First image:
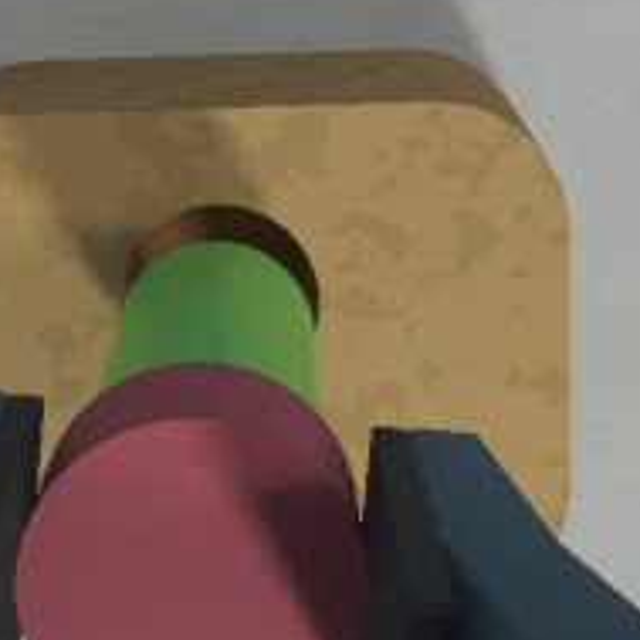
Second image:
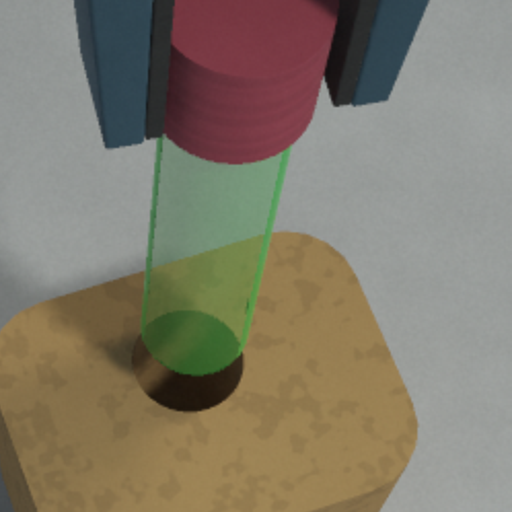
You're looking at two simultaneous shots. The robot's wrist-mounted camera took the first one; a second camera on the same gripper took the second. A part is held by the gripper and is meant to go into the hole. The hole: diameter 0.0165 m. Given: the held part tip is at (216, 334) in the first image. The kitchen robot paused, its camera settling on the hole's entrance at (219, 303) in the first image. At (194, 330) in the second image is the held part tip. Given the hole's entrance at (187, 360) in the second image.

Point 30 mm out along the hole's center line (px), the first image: (209, 409)
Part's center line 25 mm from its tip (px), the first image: (208, 416)
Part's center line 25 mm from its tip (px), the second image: (211, 220)
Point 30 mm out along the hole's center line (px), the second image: (209, 244)
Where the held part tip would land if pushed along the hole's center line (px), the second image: (188, 362)
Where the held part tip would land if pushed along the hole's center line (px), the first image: (218, 306)
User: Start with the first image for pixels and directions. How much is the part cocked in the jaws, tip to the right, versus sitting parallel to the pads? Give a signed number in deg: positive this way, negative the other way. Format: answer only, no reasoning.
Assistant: 0.0
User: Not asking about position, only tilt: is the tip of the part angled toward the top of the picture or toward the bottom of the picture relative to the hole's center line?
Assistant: Down
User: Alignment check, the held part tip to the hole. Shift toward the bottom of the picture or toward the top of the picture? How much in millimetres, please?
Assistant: 0.2 mm up
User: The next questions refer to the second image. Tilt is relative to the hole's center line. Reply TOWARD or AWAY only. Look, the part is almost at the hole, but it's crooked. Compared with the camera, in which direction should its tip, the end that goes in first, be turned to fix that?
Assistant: AWAY
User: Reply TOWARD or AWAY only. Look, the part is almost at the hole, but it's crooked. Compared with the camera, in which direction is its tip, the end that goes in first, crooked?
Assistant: TOWARD
